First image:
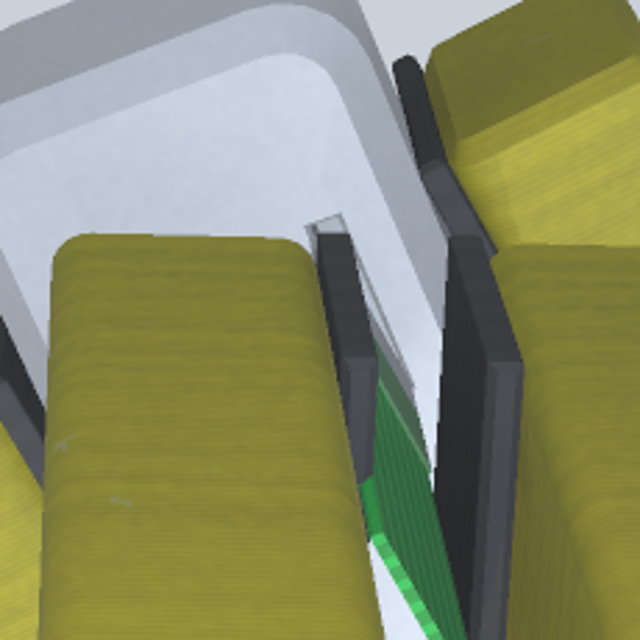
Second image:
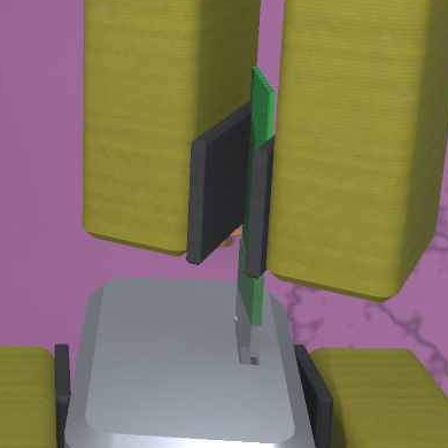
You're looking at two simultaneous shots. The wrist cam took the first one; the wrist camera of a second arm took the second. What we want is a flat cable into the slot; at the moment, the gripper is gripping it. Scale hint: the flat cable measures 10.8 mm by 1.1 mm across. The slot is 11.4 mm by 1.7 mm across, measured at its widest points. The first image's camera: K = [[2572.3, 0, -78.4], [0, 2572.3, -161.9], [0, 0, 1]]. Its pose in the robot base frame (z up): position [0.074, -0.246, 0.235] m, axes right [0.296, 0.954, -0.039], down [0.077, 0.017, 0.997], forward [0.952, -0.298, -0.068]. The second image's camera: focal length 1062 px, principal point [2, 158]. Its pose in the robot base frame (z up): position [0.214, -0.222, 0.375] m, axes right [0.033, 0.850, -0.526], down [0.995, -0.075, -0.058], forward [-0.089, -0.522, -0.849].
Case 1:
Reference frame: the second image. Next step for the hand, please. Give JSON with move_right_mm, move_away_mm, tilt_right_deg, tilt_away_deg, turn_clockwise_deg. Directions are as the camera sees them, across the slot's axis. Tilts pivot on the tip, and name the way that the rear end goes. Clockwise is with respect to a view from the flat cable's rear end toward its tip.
{"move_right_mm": 0.0, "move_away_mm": -0.1, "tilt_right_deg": -1, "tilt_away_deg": 1, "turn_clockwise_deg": 6}
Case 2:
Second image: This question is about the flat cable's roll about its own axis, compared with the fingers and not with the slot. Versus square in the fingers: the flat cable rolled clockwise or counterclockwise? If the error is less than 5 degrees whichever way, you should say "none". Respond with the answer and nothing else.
counterclockwise
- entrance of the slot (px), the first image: [360, 308]
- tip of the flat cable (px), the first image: [360, 311]
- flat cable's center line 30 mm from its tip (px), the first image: [424, 607]
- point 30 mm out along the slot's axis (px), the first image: [414, 591]
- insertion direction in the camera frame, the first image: [0.08, -0.27, 0.96]
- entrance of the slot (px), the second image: [246, 339]
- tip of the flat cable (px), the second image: [246, 334]
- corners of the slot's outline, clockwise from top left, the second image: [236, 317], [250, 318], [257, 363], [242, 363]
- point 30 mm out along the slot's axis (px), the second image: [259, 97]
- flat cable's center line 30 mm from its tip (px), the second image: [262, 92]
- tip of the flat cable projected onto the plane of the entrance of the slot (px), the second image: [246, 339]
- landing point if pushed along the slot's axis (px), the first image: [359, 306]
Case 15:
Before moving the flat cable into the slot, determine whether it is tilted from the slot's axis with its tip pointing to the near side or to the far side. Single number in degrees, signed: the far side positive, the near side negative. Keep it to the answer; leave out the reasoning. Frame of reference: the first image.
-1
